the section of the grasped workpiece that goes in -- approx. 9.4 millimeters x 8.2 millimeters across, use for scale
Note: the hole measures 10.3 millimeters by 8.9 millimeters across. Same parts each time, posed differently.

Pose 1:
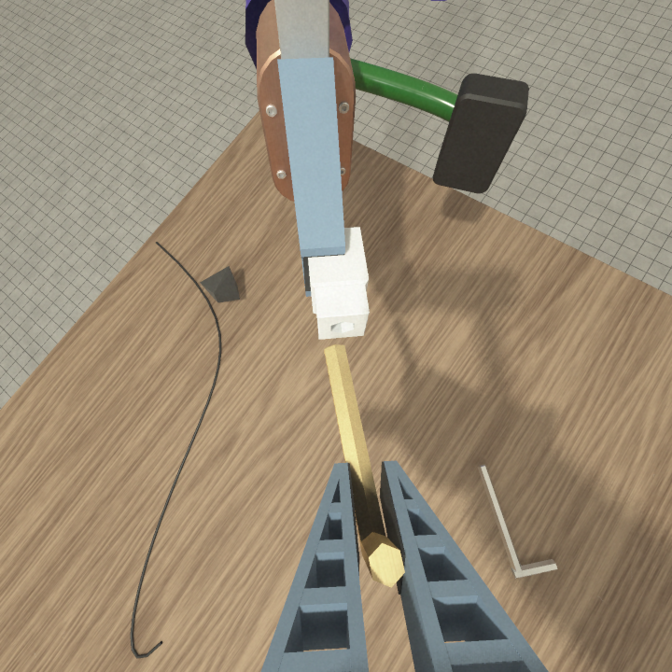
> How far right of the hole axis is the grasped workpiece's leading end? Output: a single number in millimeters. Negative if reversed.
-4.2
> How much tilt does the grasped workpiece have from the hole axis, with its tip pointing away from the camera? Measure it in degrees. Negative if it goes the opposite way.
0
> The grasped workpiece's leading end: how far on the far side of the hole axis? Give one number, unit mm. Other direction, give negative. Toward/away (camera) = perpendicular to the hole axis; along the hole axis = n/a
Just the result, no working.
8.8
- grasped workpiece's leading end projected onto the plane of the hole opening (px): (333, 337)
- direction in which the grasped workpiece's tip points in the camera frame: [-0.19, -0.90, 0.39]
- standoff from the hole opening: 4.5 mm

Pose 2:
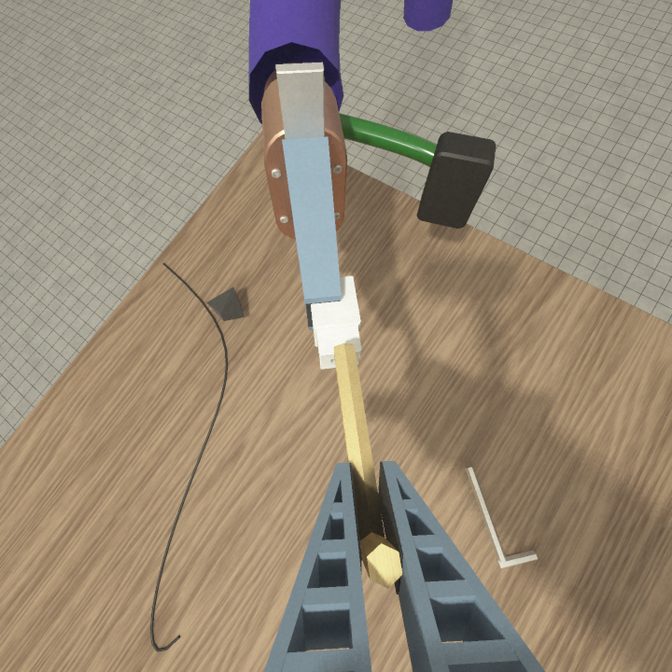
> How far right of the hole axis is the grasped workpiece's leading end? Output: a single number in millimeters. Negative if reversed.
2.3
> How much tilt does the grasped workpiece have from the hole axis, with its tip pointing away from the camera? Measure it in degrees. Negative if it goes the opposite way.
0
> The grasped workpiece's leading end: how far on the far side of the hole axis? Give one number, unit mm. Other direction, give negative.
-21.1
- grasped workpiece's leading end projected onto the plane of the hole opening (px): (342, 342)
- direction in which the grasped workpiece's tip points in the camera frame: [-0.12, -0.91, 0.40]
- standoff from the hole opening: 1.9 mm

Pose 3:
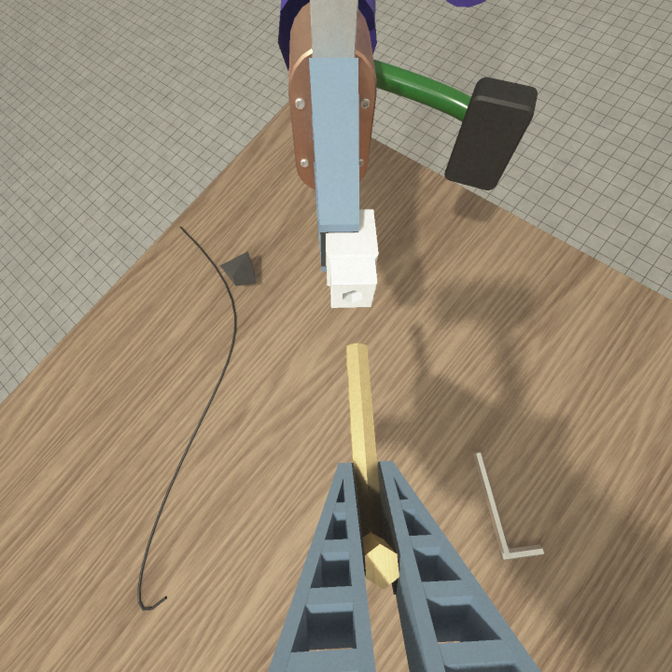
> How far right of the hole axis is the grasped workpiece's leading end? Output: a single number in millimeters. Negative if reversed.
0.0
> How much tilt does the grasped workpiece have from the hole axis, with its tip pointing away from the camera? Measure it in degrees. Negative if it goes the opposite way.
0
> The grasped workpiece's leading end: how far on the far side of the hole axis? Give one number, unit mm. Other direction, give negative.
0.0
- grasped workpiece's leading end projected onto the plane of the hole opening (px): (352, 296)
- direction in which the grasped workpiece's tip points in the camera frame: [-0.04, -0.91, 0.40]
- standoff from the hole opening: 23.1 mm

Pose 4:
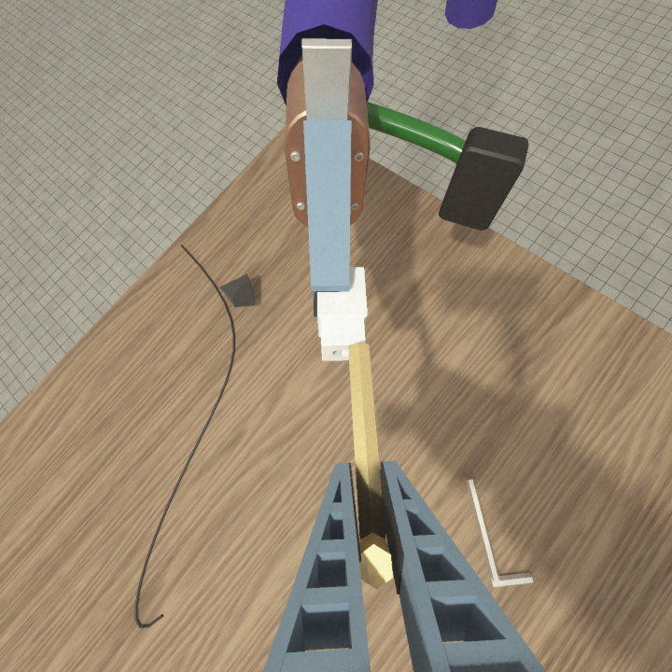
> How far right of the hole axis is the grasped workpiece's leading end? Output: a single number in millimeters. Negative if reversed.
6.9
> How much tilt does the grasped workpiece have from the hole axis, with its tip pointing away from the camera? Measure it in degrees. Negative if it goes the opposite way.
0
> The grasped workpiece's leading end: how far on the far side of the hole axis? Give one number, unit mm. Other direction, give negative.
-14.1
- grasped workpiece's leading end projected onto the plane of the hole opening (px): (358, 340)
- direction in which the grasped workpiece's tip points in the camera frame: [-0.04, -0.91, 0.40]
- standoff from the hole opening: 2.5 mm

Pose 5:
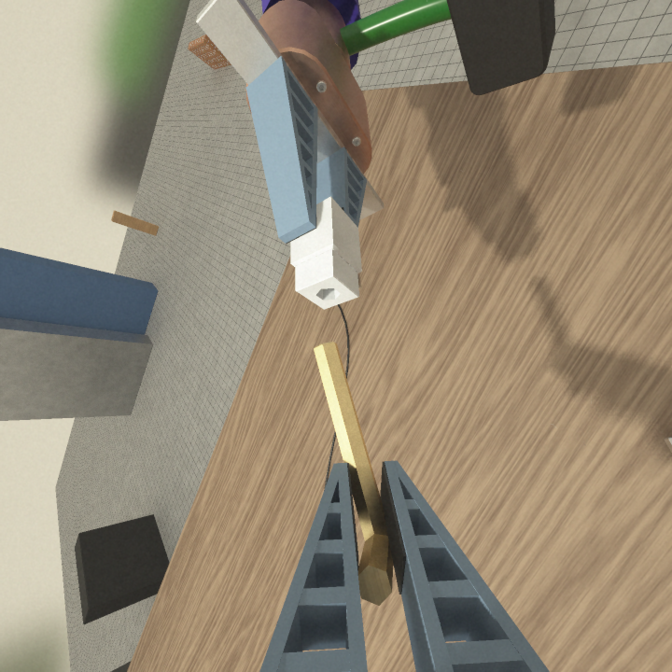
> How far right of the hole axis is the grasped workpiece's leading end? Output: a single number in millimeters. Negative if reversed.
-1.8
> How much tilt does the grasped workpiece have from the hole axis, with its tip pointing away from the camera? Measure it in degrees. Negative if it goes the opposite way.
-10
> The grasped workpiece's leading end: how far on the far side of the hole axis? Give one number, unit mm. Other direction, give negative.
-3.3
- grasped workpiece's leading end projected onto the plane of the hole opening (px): (323, 290)
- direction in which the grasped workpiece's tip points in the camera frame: [-0.27, -0.94, 0.22]
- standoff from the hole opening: 23.9 mm

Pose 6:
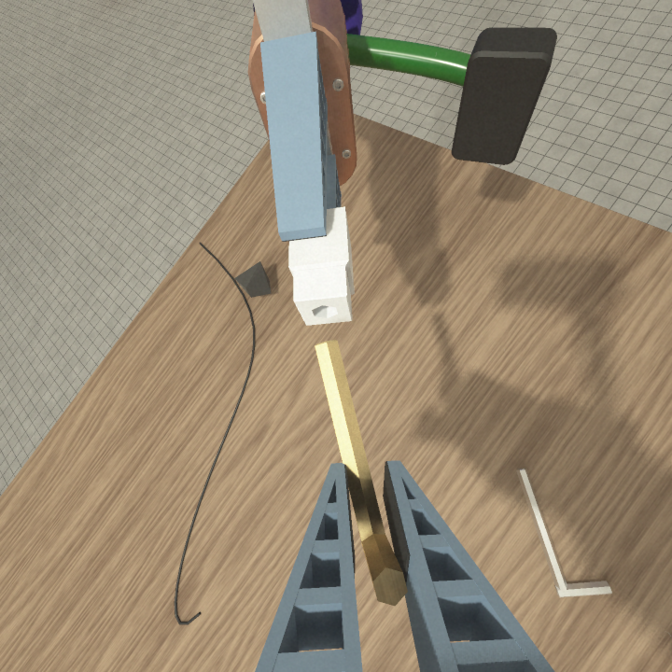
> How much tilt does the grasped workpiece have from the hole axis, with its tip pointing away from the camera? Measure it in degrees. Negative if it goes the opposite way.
-16
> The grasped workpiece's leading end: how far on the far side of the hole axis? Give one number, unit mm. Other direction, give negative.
2.4
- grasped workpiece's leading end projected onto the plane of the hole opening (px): (324, 315)
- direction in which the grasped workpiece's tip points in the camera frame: [-0.24, -0.96, 0.13]
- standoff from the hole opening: 11.2 mm

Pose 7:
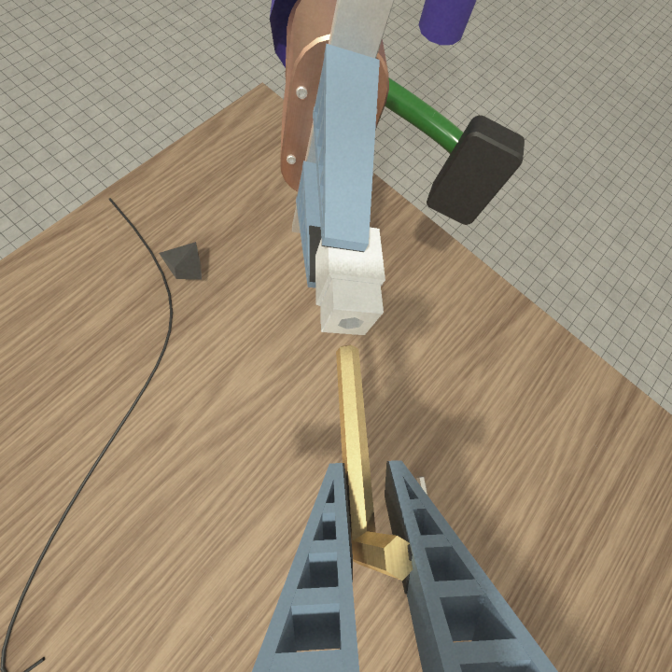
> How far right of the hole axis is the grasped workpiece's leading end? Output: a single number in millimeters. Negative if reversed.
-2.0
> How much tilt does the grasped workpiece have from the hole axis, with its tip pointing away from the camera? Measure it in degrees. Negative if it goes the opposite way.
3
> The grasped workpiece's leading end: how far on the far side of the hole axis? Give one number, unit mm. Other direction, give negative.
13.2
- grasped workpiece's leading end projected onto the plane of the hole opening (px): (346, 337)
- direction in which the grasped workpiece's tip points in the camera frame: [-0.05, -0.89, 0.46]
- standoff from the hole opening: 5.1 mm
